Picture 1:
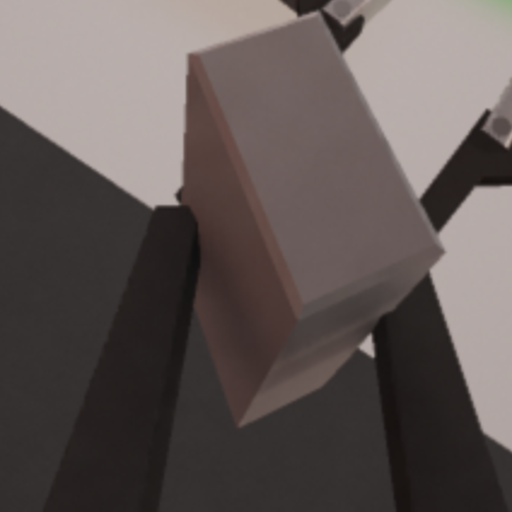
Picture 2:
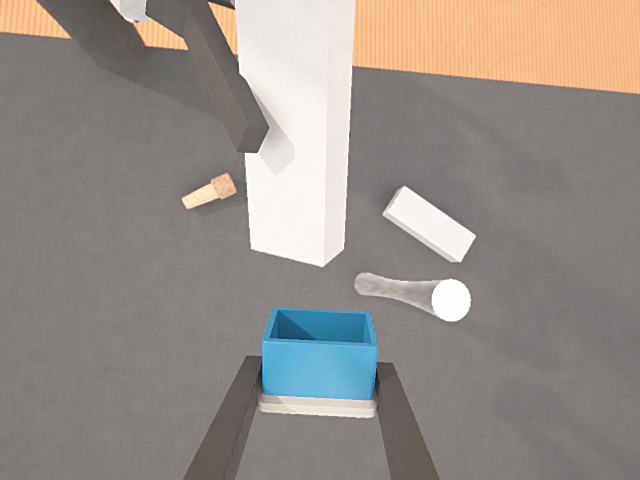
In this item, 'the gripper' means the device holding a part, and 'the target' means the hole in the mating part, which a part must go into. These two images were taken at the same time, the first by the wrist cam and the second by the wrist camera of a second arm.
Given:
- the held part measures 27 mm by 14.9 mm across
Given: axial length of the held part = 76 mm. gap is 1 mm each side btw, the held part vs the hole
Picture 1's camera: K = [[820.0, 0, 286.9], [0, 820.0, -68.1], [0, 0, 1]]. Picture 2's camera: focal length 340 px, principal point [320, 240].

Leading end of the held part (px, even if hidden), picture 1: [247, 323]
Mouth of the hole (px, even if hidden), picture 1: [265, 242]
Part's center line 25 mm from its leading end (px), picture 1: [261, 284]
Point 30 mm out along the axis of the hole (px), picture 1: [268, 198]
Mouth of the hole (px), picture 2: [320, 325]
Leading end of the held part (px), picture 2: [297, 251]
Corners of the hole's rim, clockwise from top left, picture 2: [277, 309], [365, 314], [371, 343], [269, 338]
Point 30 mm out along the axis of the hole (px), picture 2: [325, 230]
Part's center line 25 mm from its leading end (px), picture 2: [296, 176]
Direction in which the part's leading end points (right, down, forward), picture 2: [-0.01, 0.93, 0.37]
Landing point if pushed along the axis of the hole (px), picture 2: [296, 301]
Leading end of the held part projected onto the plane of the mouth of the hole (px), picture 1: [247, 339]
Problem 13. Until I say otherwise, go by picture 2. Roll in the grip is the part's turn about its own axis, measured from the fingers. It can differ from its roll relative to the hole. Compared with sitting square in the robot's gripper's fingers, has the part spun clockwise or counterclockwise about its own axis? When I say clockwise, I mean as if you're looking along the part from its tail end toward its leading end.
Counterclockwise
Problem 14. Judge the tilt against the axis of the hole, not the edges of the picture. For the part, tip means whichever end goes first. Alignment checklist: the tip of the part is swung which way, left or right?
right
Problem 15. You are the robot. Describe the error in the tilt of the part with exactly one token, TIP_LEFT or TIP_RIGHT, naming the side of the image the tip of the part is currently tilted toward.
TIP_RIGHT
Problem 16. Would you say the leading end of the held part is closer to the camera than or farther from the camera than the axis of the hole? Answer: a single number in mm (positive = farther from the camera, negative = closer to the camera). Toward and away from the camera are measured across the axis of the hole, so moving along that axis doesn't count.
15.6
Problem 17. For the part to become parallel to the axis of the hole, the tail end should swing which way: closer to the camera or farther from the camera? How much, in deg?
5° farther
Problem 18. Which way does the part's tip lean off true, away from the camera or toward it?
Away
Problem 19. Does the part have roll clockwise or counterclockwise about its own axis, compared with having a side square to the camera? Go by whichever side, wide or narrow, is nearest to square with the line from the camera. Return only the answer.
Clockwise
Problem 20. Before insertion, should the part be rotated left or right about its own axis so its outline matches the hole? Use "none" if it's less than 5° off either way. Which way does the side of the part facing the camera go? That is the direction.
Right
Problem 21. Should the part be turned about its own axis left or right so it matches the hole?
Right
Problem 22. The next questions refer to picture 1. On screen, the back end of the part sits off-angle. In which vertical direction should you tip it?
Down
